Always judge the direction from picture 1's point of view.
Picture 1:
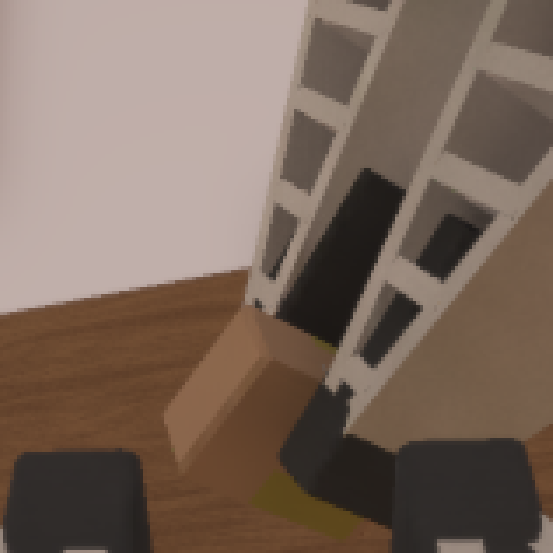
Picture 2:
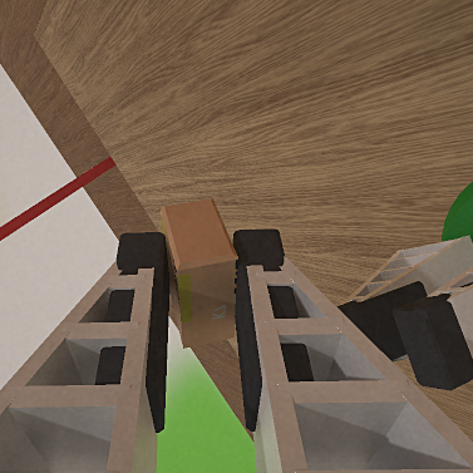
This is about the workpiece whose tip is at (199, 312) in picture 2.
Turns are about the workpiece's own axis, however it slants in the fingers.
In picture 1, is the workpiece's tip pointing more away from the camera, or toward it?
Toward
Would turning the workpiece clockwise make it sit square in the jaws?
No
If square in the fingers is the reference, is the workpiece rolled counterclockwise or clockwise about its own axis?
Clockwise
